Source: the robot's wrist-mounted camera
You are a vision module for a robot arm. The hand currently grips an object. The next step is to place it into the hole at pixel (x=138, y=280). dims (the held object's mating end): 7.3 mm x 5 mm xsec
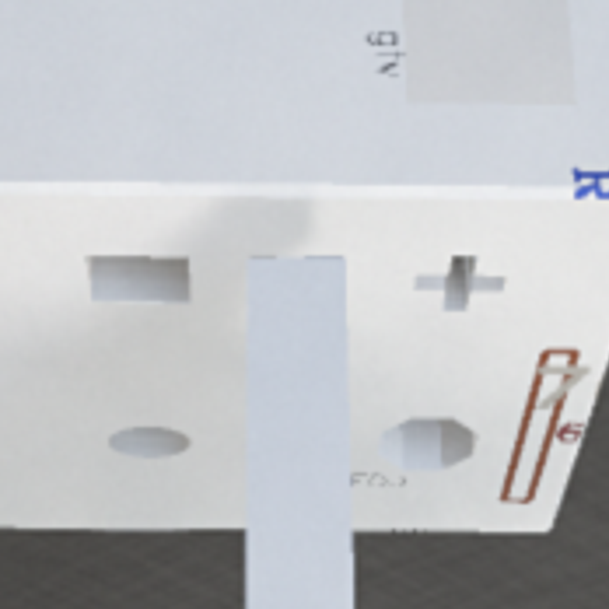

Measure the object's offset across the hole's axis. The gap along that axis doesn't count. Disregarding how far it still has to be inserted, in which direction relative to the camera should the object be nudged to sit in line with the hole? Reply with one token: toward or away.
away

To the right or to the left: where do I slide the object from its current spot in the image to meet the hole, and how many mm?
To the left, 12 mm

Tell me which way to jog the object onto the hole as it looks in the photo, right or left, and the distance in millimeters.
Left, 12 millimeters

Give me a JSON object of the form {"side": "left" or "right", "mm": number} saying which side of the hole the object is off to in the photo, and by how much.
{"side": "right", "mm": 12}
